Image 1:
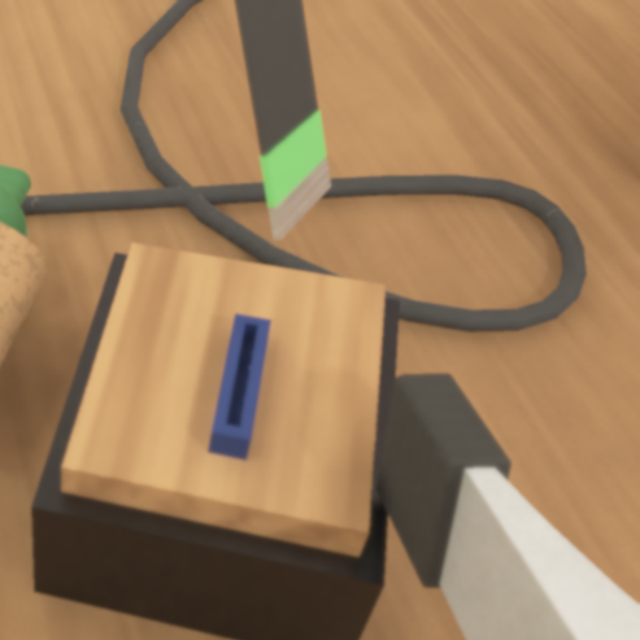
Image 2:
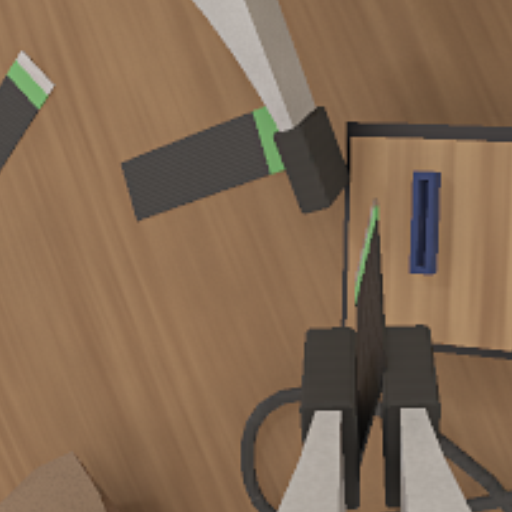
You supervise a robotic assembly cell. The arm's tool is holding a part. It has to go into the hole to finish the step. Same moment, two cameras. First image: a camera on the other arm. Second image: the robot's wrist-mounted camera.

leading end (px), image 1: [303, 211]
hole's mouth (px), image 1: [243, 371]
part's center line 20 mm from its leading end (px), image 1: [277, 47]
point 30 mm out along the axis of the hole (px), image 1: [276, 207]
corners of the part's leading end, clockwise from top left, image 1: [324, 186], [331, 186], [280, 240], [273, 240]
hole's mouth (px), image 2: [422, 223]
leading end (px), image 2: [366, 240]
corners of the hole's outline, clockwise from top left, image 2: [419, 179], [427, 180], [424, 266], [416, 266]
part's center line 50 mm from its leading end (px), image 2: [370, 388]
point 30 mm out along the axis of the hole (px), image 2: [380, 236]
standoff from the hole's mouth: 29.0 mm
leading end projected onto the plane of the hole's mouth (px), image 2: [407, 227]
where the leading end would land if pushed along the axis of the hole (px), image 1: [268, 369]
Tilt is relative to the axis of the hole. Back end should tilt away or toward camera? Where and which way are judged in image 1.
toward
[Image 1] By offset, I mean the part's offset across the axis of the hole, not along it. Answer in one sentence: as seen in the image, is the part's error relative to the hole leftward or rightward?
Its error is rightward.
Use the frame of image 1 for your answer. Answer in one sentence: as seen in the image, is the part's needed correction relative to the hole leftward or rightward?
Its needed correction is leftward.
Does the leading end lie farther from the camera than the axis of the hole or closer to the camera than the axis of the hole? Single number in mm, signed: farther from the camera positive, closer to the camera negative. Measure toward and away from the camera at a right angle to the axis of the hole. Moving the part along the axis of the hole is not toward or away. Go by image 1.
+1.3
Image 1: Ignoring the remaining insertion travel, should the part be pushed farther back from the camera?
No.
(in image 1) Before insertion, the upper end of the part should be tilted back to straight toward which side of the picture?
Right
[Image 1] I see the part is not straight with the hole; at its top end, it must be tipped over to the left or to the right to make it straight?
It must be tipped to the right.
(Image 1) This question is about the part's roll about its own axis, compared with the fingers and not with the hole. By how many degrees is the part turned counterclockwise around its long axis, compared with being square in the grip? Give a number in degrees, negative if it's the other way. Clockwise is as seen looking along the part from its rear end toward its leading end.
-13
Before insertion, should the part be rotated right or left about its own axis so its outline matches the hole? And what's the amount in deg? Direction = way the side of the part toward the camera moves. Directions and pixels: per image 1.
right, 13°
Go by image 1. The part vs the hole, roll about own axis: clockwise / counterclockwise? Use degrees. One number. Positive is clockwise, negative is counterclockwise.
+13
